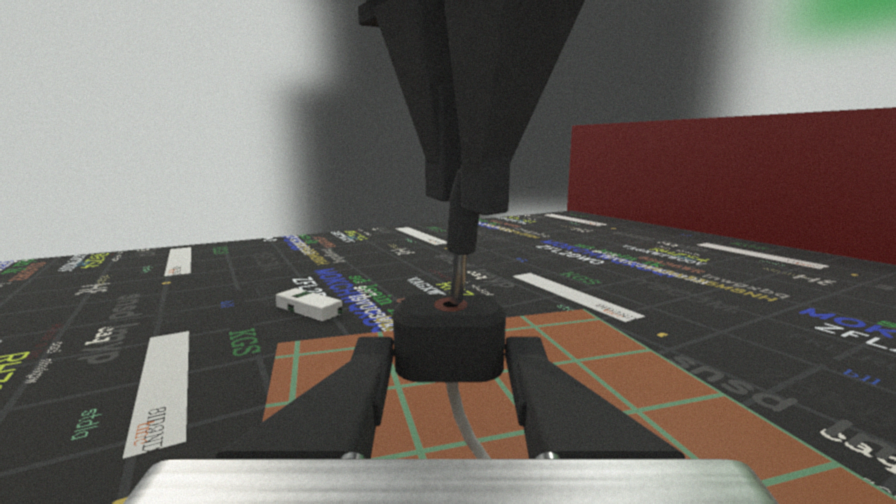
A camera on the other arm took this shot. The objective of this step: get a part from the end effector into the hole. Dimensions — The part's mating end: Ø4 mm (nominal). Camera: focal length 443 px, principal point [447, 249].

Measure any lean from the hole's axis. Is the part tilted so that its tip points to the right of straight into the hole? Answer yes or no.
no
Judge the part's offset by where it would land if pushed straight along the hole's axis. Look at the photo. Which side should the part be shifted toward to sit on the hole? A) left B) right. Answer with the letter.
A
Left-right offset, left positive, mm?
-1.5 mm
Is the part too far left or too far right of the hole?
right
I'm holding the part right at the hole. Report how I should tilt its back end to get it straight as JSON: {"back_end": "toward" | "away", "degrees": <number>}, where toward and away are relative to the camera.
{"back_end": "away", "degrees": 11.7}
